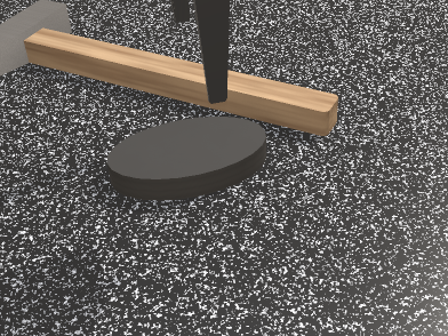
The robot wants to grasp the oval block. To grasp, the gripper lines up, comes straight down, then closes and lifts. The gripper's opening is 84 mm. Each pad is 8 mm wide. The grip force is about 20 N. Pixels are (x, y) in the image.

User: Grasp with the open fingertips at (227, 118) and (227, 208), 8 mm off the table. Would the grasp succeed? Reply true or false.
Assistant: true
